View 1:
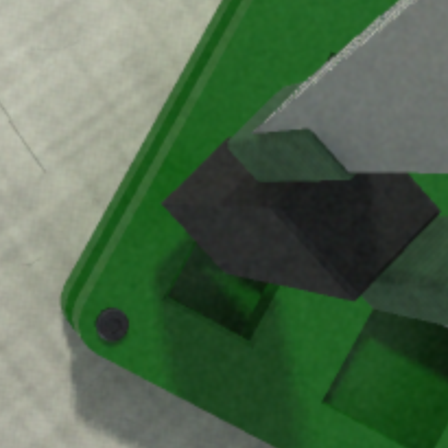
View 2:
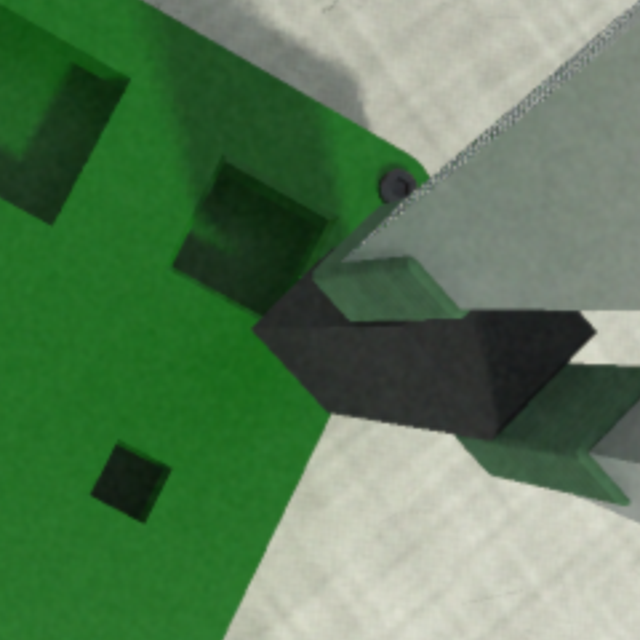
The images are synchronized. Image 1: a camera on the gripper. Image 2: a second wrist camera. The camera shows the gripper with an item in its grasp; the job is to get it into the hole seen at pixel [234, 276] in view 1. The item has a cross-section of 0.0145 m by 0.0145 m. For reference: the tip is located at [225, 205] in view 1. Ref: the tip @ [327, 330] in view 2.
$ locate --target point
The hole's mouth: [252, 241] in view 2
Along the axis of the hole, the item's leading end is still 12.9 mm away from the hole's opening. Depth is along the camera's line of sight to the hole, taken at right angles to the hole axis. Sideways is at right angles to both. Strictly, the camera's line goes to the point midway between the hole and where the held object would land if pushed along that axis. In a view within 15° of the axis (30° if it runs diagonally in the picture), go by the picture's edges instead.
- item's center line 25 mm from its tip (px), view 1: [280, 207]
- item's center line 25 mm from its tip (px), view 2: [398, 330]
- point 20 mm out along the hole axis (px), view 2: [295, 213]
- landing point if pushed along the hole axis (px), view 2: [298, 341]
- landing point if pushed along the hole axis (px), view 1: [201, 195]
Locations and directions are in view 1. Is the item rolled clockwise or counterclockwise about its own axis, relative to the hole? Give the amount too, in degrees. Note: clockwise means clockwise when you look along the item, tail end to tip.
clockwise, 17.9 degrees
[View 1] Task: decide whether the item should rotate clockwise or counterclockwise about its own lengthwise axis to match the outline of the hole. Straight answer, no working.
counterclockwise
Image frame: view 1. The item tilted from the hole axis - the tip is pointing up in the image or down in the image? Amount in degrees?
down, 5.6 degrees
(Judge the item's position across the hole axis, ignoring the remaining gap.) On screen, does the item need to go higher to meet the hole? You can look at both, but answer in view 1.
No
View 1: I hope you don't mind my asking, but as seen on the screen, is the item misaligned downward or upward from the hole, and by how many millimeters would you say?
Upward, 9 mm
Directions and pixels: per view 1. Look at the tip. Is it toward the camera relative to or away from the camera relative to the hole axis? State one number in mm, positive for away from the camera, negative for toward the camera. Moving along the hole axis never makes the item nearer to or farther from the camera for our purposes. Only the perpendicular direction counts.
-11
